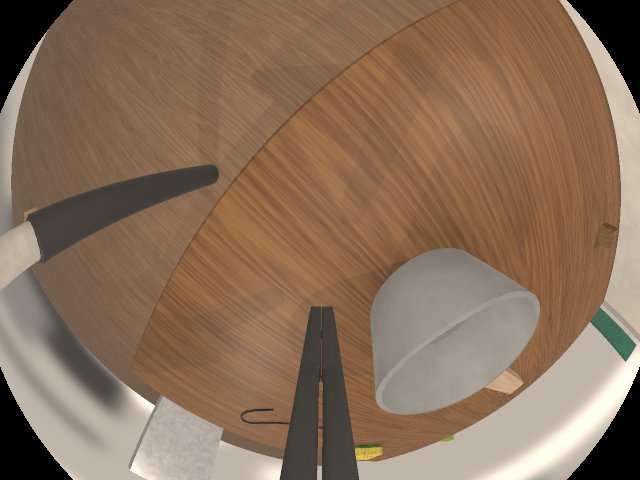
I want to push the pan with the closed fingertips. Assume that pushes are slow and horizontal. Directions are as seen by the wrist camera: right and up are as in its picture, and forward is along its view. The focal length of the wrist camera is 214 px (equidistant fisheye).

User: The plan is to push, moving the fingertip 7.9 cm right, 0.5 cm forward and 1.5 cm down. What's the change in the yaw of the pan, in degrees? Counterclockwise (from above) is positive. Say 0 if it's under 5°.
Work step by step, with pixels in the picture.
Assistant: The push goes from (321, 315) to (448, 325).
In the picture, it goes mostly right.
The center of mass is at (451, 333). Projected to the push's height, it's at (456, 341).
The push's line passes above the center of mass.
Pushing right, above the center of mass, turns it clockwise.
Answer: -9

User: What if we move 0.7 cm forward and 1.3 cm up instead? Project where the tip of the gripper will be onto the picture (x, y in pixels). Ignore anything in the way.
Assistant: (321, 287)

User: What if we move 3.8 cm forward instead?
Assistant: (321, 296)

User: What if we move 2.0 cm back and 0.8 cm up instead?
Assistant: (322, 313)

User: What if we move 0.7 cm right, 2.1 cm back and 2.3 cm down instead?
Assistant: (337, 375)

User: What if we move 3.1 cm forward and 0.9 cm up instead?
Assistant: (321, 285)

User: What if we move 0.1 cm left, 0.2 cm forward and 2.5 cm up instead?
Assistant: (318, 267)
